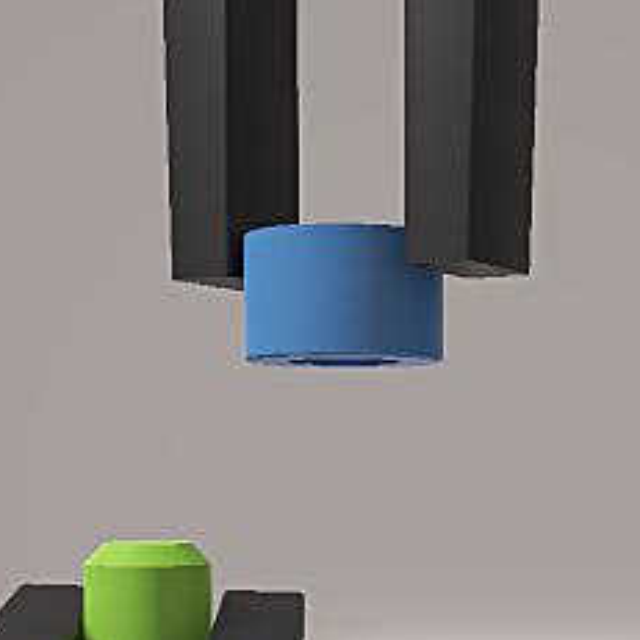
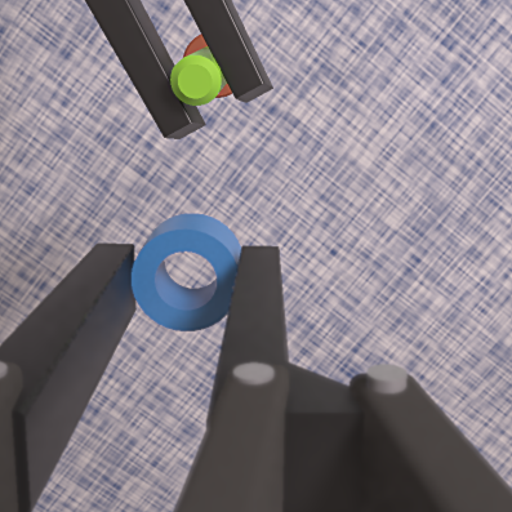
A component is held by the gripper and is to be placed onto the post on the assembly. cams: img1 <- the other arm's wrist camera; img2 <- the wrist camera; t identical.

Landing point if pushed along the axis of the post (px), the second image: (202, 238)
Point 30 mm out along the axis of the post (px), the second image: (175, 97)

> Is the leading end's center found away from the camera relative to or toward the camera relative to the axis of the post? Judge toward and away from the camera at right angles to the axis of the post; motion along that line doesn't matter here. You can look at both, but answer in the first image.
Away

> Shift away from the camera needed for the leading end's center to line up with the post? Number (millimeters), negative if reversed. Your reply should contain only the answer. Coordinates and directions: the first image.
-28.3
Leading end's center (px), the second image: (193, 261)
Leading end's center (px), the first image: (344, 362)
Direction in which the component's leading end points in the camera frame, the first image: [0.00, 1.00, 0.02]
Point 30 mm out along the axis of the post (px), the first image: (147, 175)
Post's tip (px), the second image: (194, 81)
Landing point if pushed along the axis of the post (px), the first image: (344, 532)
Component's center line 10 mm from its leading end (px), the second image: (187, 277)
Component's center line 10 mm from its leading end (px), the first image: (344, 260)
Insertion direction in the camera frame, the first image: [0.00, 1.00, 0.02]
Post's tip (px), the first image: (148, 542)

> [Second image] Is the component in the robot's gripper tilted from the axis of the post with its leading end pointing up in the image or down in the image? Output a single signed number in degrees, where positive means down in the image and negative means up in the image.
0
